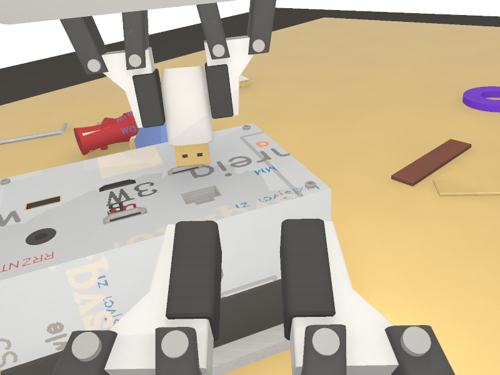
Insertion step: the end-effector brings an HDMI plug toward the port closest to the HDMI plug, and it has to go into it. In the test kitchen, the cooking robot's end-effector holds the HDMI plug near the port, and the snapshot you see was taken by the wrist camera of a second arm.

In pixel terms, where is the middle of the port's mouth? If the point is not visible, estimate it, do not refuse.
[185, 168]

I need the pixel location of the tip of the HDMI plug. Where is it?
[193, 164]

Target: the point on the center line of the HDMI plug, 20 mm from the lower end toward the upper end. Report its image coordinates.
[188, 116]

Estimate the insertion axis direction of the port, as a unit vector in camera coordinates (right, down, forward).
[0.09, 0.87, 0.48]

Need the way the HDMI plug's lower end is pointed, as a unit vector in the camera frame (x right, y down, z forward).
[0.08, 0.96, 0.26]

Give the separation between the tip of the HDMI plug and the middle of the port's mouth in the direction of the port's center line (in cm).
0.20

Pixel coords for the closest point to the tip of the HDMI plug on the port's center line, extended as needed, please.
[184, 164]

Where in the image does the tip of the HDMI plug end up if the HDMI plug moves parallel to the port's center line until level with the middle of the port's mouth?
[194, 168]

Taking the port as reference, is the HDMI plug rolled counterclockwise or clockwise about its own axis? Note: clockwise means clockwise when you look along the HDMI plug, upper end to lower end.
clockwise

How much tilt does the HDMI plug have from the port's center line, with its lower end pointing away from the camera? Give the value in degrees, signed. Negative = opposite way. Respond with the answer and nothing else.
-13

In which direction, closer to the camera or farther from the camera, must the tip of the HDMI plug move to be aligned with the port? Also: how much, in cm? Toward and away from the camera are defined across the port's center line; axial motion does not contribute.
0.15 cm farther

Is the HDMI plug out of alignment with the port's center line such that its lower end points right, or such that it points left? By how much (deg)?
3° left

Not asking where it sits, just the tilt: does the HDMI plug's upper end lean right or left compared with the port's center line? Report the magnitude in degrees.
3° right
